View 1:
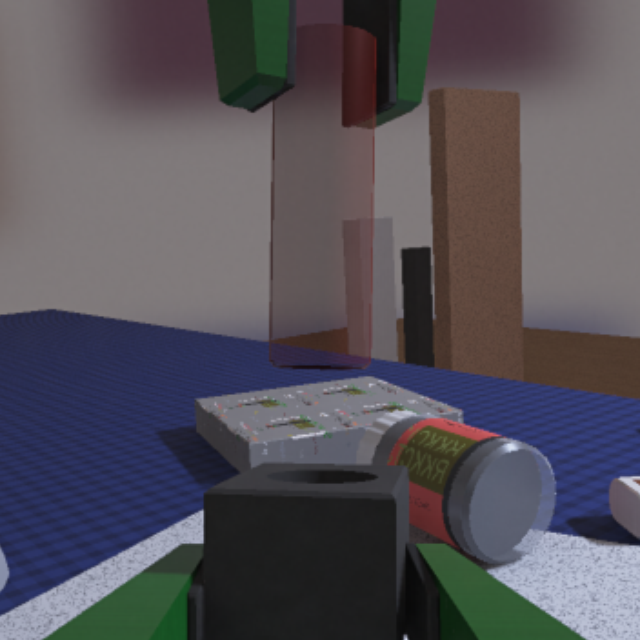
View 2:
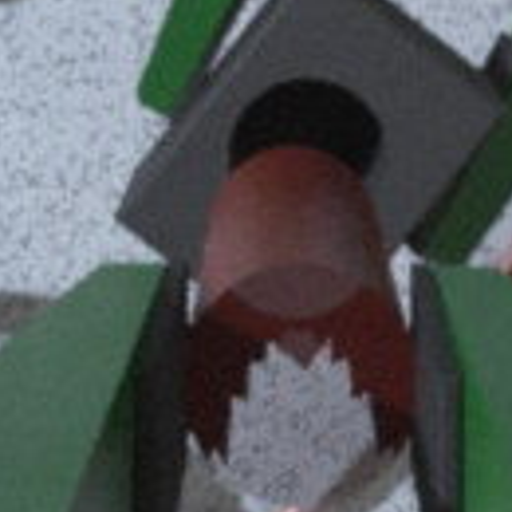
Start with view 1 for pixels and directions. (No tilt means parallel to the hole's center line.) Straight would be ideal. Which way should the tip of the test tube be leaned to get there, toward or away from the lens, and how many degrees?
Toward the lens, 3°
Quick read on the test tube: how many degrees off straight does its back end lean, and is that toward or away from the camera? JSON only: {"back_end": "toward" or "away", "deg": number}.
{"back_end": "toward", "deg": 3}
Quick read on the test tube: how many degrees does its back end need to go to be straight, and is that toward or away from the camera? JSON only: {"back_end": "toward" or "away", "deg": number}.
{"back_end": "away", "deg": 3}
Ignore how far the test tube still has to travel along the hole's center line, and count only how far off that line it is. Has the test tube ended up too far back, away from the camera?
Yes
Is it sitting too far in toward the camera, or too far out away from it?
Too far out away from it
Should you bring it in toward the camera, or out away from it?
In toward the camera
